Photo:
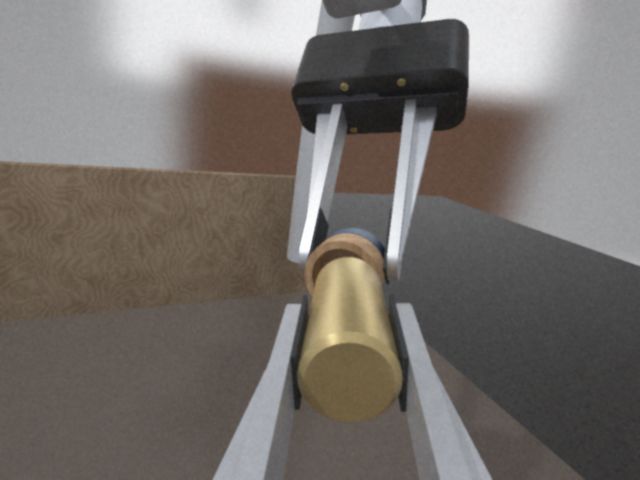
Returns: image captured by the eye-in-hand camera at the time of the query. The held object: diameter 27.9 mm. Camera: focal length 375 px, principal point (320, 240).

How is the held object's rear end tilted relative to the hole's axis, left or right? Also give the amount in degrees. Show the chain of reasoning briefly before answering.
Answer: Tip at (347, 286)
50 mm back along its center line: (348, 349)
If it were straight, that would be at (309, 344)
The difference has a component of 38.2 px right
At about 3.18 px/mm, that's 38.2 / 3.18 = 12.0 mm
Its rear end leans asin(12.0 / 50) = 14° that way, so its tip points left
Final answer: Right, 14 degrees
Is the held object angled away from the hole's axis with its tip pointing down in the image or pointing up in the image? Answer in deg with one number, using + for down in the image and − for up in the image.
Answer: 0
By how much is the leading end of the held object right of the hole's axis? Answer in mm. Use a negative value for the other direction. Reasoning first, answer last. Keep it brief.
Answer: Tip at (347, 286), hole at (341, 278)
Gap along the axis ≈ 9.0 mm
Pushed straight in, it lands at (352, 279)
Its miss has a component of 11.4 px right
Scale that way ≈ 2.15 px/mm
Offset = 11.4 / 2.15 = 5.3 mm
Final answer: +5.3
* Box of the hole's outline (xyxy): [311, 248, 371, 307]
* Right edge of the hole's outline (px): (372, 282)
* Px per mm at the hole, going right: 2.1
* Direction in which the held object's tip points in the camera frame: [0.07, -0.26, 0.96]
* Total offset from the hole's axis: 5.3 mm
